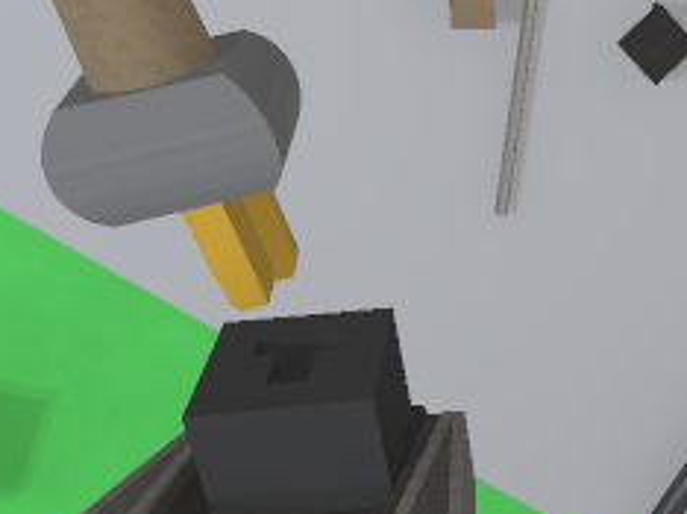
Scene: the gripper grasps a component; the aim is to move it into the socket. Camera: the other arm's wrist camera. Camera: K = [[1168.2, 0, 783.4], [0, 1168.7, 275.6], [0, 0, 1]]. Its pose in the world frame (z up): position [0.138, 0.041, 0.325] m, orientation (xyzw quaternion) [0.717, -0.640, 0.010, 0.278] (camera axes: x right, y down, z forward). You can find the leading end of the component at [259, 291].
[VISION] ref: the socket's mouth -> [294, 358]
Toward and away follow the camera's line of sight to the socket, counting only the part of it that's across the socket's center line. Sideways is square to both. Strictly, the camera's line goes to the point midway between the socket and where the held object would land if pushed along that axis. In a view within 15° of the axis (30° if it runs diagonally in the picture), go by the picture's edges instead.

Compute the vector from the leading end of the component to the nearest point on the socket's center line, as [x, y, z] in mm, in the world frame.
[0.4, -1.8, -0.3]
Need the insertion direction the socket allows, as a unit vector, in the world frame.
[-0.97, -0.23, -0.08]
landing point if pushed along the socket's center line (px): [277, 363]
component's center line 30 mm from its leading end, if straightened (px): [192, 28]
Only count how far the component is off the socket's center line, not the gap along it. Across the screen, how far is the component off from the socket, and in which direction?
2 mm to the left
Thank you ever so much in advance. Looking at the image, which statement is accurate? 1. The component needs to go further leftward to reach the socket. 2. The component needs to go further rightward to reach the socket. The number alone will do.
2
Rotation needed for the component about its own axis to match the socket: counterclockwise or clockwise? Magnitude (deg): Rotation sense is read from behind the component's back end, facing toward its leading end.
clockwise, 3 degrees
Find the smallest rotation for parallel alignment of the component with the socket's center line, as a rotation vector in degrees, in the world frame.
[1, 0, -9]
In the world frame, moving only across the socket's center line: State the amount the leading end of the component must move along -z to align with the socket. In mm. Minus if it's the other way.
0
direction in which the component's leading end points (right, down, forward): [0.15, 0.83, 0.54]
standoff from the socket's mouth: 10 mm
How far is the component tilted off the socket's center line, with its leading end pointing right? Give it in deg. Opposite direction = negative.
+9
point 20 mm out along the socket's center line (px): [256, 203]
